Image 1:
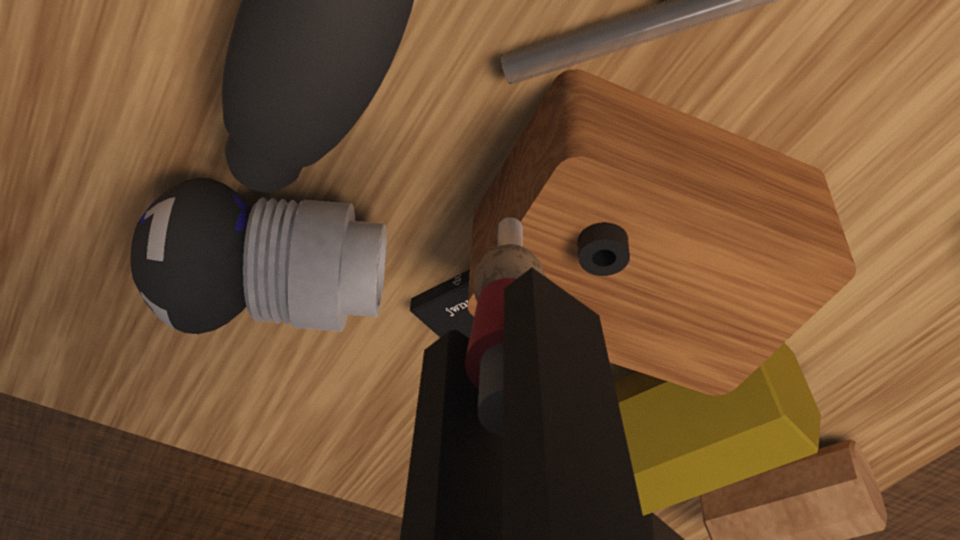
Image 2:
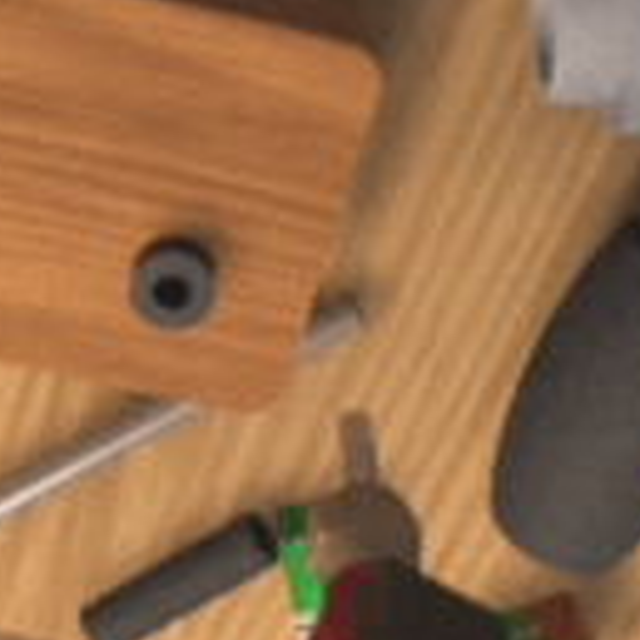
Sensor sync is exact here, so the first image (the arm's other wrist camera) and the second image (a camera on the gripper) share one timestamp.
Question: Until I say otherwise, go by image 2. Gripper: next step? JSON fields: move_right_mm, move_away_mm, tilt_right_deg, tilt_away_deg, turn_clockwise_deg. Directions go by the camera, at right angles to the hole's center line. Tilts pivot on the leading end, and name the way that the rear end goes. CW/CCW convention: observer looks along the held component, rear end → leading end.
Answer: {"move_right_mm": -23.8, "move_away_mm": -13.9, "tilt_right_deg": -2, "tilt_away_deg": -12, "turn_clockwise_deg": 0}
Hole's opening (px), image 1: [604, 258]
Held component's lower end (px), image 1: [510, 227]
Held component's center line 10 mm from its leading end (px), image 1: [509, 253]
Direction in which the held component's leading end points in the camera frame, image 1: [0.03, -0.54, 0.84]
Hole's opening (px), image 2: [171, 292]
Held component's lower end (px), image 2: [354, 423]
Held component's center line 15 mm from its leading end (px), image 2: [363, 510]
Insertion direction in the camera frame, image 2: [-0.04, -0.63, 0.78]
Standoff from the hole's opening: 10 mm
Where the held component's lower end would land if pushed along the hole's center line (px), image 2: [350, 382]
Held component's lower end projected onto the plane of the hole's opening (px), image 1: [510, 195]
